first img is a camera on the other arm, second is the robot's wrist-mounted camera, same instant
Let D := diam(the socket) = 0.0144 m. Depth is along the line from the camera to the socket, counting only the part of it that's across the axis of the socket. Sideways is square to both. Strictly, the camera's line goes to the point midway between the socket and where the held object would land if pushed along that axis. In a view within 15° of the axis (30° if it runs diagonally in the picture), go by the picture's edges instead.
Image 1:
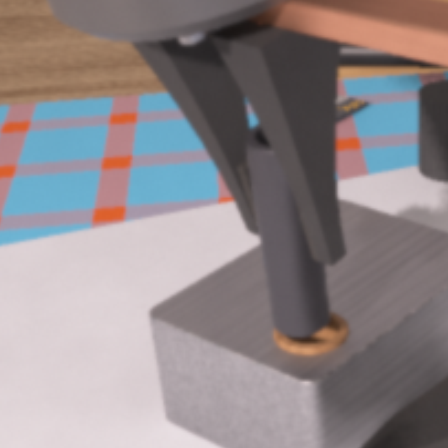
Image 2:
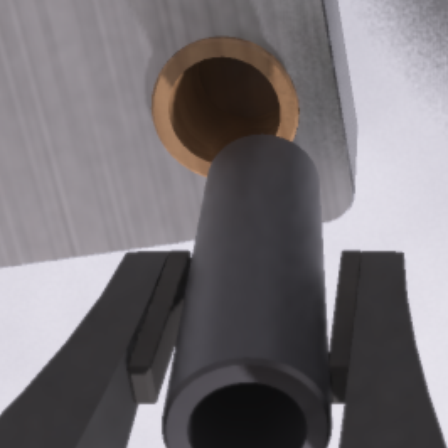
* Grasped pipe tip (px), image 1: [301, 318]
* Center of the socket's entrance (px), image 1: [311, 328]
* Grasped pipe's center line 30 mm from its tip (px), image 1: [287, 211]
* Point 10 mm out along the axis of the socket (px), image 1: [308, 293]
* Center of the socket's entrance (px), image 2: [224, 111]
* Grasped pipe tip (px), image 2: [263, 186]
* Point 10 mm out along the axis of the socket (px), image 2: [213, 132]
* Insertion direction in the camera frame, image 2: [-0.05, -0.35, 0.93]
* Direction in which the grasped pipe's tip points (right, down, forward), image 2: [-0.11, -0.45, 0.89]
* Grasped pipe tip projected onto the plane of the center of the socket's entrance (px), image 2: [269, 166]
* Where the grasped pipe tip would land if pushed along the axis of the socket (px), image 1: [303, 348]
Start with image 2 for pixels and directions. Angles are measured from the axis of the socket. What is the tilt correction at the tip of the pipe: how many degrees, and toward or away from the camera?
4° away from the camera
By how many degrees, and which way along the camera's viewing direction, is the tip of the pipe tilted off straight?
4° toward the camera
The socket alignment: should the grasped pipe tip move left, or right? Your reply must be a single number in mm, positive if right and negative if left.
-8.0
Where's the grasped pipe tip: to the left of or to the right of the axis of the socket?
Right
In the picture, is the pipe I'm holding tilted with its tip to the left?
Yes
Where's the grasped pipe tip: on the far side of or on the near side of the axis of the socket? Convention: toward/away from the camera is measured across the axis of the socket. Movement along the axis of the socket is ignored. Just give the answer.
Far side
